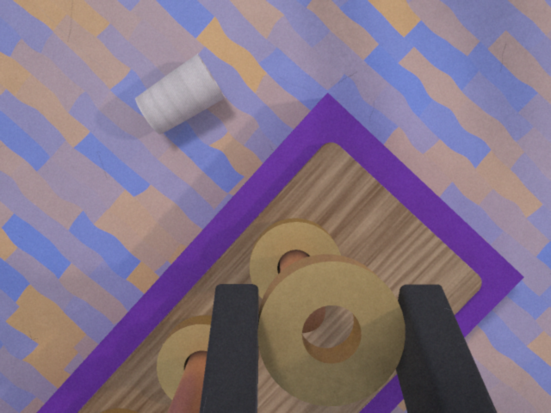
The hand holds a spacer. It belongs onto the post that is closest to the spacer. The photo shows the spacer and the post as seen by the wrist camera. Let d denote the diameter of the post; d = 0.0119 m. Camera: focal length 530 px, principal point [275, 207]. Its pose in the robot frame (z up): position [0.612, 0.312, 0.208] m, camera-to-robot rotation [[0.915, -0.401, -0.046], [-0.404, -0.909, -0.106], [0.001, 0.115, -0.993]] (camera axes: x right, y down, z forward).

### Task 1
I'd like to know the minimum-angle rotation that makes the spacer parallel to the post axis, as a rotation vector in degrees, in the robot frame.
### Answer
[2, -2, 0]
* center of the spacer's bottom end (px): [326, 321]
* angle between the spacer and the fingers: 27°
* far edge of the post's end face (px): [308, 332]
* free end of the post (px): [303, 311]
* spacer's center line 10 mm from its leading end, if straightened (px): [330, 335]
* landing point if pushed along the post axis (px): [322, 309]
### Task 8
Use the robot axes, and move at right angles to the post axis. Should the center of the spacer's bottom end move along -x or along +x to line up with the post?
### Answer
-x
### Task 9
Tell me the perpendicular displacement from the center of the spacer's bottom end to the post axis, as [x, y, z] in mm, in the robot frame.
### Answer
[-5.1, 1.5, 0.0]
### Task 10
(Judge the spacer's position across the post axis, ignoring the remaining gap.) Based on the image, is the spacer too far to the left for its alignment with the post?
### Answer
No
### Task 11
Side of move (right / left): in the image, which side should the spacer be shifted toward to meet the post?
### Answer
Left
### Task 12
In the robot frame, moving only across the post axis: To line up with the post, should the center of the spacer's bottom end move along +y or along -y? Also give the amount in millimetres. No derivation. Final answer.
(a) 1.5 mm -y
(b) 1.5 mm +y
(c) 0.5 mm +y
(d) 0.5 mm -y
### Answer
b
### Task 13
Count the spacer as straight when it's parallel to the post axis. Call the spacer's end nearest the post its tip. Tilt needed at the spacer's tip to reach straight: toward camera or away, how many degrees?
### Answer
Toward, 2°
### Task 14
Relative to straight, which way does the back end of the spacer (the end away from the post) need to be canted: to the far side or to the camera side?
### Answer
Far side
